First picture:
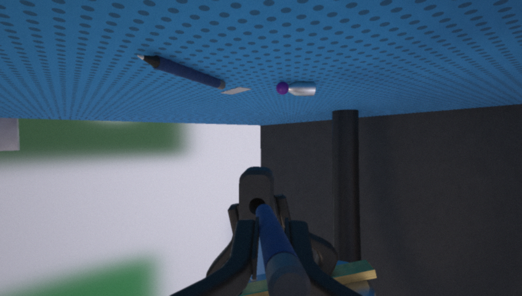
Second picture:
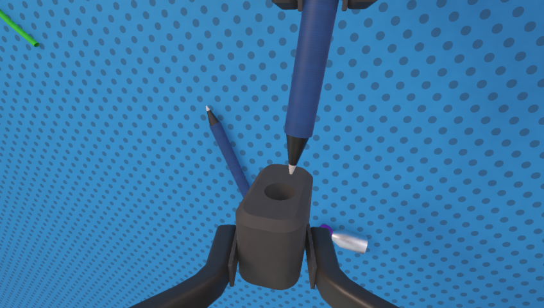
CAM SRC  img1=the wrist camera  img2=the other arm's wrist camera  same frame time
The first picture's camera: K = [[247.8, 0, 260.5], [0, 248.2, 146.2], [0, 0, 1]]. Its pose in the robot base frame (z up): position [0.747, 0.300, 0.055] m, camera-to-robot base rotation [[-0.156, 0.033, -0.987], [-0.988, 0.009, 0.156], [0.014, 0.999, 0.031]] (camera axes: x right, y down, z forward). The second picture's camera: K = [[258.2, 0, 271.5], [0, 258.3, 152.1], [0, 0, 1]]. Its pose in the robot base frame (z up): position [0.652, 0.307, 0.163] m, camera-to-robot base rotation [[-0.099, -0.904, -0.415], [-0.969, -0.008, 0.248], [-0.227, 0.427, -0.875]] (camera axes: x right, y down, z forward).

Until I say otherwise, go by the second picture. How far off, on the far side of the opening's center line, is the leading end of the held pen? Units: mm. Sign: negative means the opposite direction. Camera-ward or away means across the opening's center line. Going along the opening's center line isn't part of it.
0.4
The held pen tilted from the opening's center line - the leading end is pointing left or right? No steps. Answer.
left
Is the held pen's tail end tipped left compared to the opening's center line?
no
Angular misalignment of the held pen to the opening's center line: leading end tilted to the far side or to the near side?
near side
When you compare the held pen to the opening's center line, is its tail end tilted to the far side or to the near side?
far side
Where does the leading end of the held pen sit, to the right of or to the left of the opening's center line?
right
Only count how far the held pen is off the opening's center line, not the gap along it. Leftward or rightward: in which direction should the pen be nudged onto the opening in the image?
Leftward
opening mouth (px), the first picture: (257, 206)
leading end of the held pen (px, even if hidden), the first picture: (262, 207)
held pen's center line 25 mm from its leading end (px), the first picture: (265, 217)
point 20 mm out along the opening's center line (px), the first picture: (255, 216)
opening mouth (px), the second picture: (279, 191)
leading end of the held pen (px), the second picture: (291, 173)
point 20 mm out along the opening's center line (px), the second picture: (281, 133)
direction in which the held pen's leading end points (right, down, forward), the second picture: [-0.13, 0.92, 0.37]
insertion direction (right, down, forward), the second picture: [-0.01, 0.91, 0.42]
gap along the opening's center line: 6.5 mm
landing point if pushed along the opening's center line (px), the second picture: (290, 191)
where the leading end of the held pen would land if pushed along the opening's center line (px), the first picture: (263, 204)
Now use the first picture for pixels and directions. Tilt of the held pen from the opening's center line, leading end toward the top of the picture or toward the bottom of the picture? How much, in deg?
5 deg down
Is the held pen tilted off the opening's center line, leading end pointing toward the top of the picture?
no
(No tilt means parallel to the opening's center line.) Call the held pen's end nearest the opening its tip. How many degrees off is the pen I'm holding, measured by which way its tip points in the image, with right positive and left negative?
-6°
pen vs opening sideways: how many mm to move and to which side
3.2 mm, left
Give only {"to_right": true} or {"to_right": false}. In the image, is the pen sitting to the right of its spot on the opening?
{"to_right": true}
